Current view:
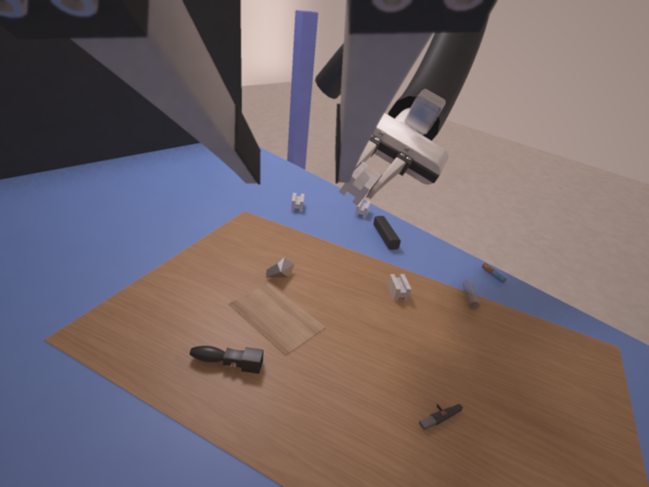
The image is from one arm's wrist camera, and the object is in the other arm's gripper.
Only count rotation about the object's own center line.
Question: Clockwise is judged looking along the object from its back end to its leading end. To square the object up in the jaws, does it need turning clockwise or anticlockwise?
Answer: Clockwise
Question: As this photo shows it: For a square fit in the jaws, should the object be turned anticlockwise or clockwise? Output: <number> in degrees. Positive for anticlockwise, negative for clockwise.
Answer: 6.7
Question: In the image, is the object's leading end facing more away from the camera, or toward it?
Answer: Toward
